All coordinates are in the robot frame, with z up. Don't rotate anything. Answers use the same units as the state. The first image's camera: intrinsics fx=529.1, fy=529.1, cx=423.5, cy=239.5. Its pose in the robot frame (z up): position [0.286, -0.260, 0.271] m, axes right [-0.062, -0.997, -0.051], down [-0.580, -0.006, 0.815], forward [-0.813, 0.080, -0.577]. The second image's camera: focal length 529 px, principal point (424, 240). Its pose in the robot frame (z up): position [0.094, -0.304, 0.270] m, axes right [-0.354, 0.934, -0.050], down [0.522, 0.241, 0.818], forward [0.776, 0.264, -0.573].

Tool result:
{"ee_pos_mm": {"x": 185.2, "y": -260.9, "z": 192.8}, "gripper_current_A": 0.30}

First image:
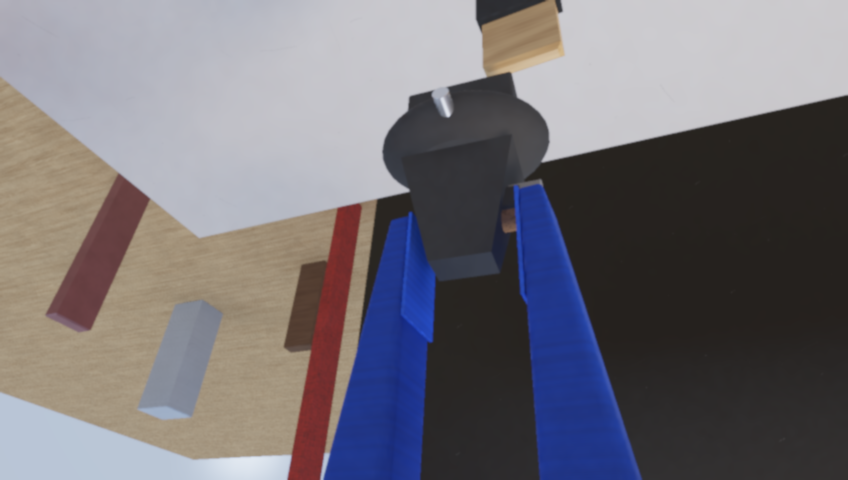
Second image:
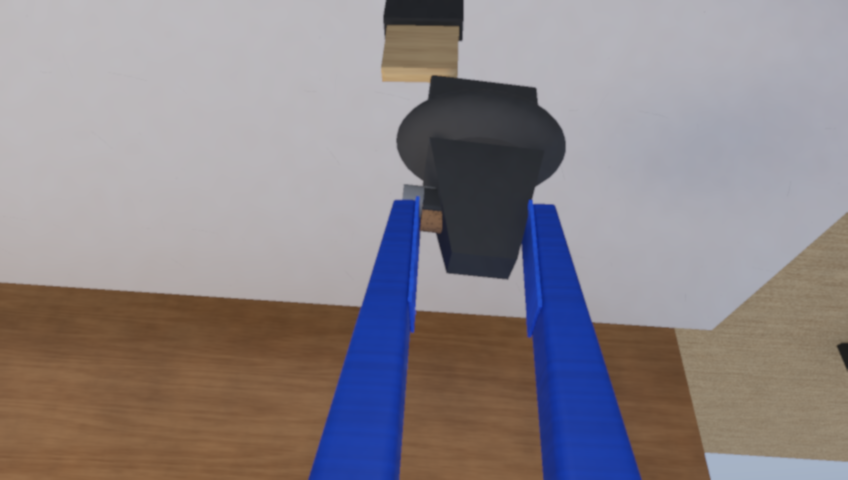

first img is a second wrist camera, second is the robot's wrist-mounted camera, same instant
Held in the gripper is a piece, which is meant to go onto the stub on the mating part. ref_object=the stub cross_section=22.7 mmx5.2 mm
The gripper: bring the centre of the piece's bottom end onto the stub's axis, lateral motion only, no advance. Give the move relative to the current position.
{"x": 6.1, "y": -16.9, "z": 0.0}
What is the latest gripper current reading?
0.30 A
